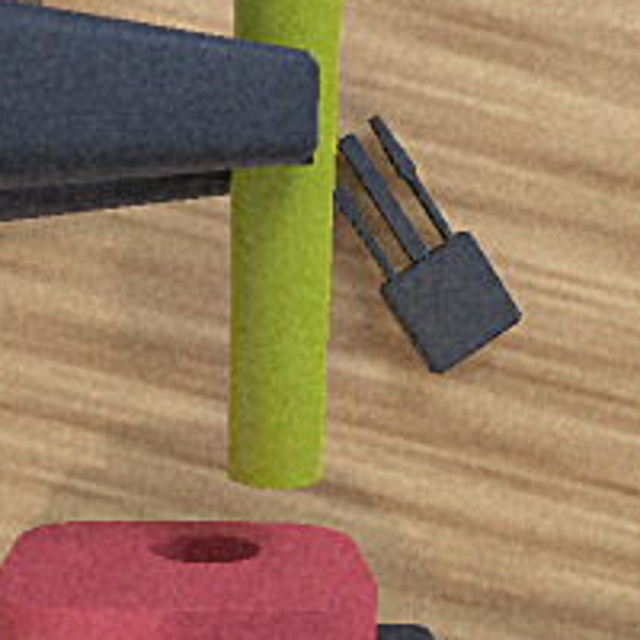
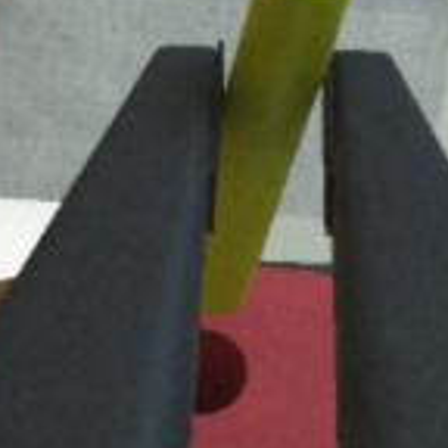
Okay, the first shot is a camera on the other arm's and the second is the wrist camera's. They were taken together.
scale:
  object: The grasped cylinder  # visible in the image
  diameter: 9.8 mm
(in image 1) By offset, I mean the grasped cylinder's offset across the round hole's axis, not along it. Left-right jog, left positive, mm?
7 mm

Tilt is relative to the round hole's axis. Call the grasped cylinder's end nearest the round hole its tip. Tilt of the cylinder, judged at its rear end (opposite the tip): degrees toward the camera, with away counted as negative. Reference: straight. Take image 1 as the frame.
6.8°

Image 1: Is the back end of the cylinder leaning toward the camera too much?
Yes

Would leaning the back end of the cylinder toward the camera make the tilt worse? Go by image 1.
Yes
